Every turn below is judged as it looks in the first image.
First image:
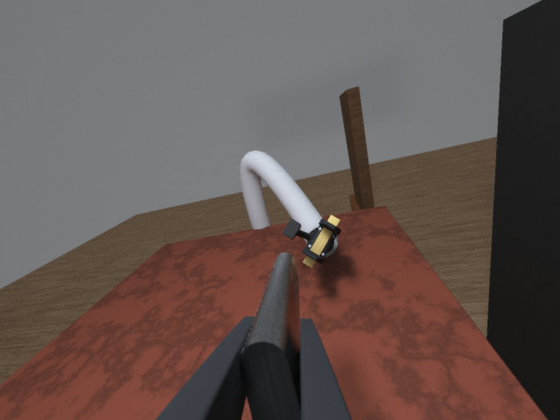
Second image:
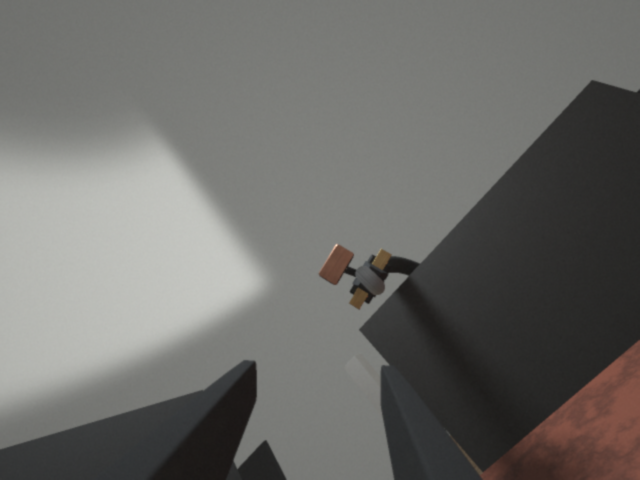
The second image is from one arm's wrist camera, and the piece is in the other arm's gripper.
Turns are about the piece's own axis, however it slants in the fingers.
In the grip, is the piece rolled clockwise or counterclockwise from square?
Counterclockwise
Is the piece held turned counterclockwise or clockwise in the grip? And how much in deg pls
14° counterclockwise
